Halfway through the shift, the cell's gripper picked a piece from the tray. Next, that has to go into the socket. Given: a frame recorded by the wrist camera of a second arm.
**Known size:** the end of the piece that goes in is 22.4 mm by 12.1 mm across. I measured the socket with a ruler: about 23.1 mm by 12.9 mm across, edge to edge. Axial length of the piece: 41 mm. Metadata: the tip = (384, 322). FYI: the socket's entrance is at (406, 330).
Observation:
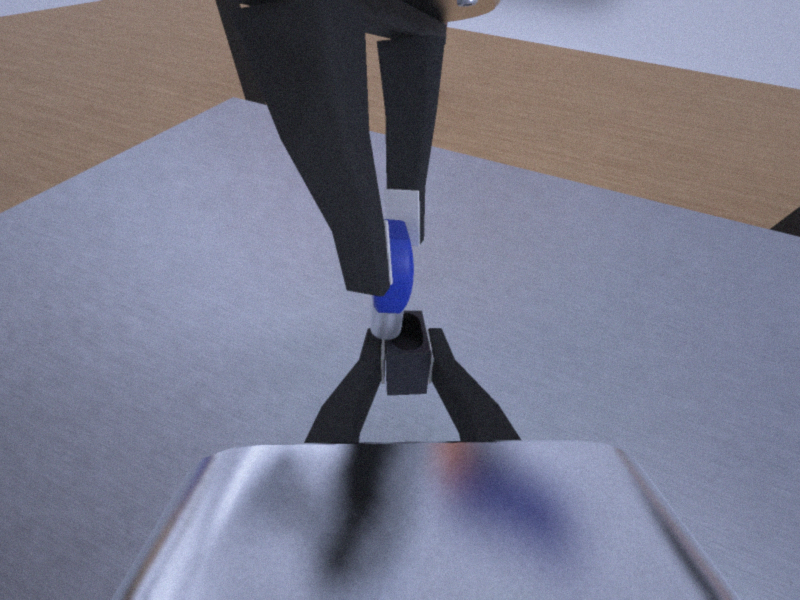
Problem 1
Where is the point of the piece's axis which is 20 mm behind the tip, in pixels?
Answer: (389, 280)
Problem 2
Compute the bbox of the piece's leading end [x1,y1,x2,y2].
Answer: [370, 306, 399, 339]
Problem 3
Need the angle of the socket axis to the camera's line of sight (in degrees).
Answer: 49.0
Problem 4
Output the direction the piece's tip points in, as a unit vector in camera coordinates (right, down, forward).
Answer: [-0.12, 0.82, 0.57]
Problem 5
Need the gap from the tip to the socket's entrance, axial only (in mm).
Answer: 1.3
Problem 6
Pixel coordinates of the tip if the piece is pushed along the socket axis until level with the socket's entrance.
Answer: (384, 324)
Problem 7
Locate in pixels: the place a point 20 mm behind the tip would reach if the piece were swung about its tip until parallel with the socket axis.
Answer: (384, 280)
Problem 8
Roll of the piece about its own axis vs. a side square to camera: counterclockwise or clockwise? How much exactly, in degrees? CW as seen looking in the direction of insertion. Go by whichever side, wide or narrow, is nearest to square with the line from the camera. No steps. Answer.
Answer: 7.3 deg counterclockwise
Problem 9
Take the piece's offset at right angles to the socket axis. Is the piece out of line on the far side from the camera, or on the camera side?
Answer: On the far side from the camera, 3.2 mm.
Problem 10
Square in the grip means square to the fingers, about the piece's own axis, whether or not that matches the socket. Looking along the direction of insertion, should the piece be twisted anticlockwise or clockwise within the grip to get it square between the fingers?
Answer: clockwise
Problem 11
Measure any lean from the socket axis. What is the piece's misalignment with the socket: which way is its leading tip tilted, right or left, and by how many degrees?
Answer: Left, 5.2 degrees
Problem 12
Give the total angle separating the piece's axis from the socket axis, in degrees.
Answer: 5.2
